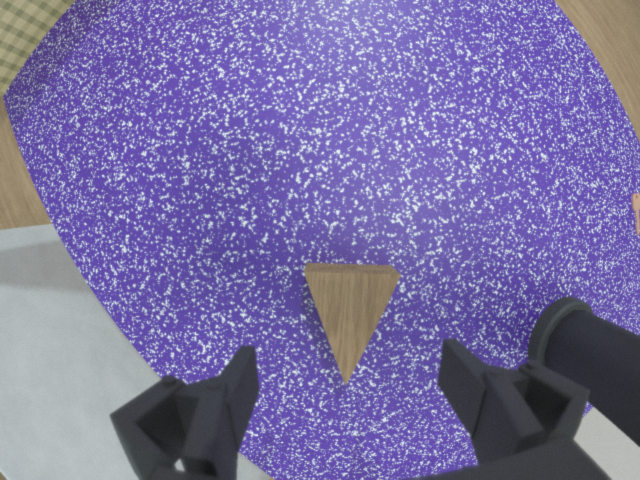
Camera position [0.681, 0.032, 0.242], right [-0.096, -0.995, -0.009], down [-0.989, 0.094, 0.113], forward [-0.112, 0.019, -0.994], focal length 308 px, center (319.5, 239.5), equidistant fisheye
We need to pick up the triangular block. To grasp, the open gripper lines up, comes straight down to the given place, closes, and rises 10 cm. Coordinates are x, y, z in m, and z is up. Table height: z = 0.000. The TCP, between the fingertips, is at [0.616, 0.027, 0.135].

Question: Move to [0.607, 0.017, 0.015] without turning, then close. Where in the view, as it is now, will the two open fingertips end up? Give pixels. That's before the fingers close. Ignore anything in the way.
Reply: [303, 300] and [398, 298]

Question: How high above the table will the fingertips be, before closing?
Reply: 0.015 m

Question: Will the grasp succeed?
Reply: Yes
